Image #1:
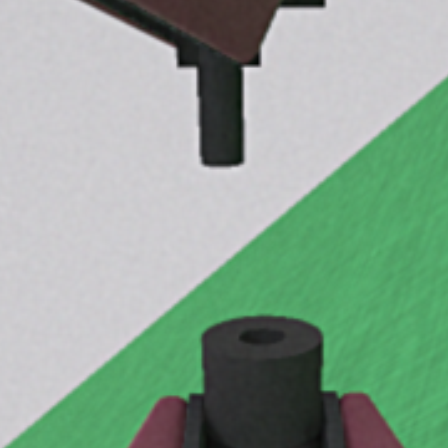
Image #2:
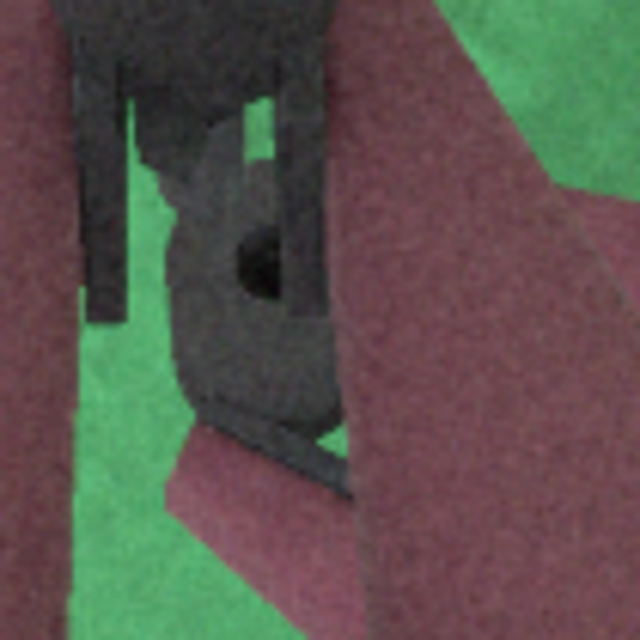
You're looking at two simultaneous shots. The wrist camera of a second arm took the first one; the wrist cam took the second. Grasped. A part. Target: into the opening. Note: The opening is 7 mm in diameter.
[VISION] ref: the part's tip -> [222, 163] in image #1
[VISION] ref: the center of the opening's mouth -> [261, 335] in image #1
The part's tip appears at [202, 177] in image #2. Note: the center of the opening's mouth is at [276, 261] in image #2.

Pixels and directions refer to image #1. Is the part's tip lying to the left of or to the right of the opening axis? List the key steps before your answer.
Leading end at [222, 163], opening at [261, 335]
Gap along the axis ≈ 25.7 mm
Pushed straight in, it lands at [228, 327]
Its miss has a component of 33.3 px to the left
Scale that way ≈ 6.48 px/mm
Offset = 33.3 / 6.48 = 5.1 mm
=> left
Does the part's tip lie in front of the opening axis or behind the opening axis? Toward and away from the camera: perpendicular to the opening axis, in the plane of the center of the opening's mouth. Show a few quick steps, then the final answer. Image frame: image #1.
Image #1: leading end at [222, 163], opening at [261, 335]
Image #2: leading end at [202, 177], opening at [276, 261]
Let g be the gap along the axis, d the offset away from image #1's camera, and s the offset to the right in image #1
s ≈ -5.1 mm
In image #1 it looks 25.4 mm out along the axis: 0.93 g + 0.36 d + 0.01 s = 25.4
In image #2 it looks -5.7 mm across the axis (right is positive): -0.93 d + 0.36 s = -5.7
Solving: g = 25.8 mm, d = 4.2 mm
=> behind
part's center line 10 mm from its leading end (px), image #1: [220, 94]
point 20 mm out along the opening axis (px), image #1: [259, 207]
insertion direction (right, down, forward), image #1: [0.01, 0.93, 0.36]
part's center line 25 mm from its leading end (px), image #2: [196, 28]
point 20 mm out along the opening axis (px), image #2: [280, 168]
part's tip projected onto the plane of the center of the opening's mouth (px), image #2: [206, 297]
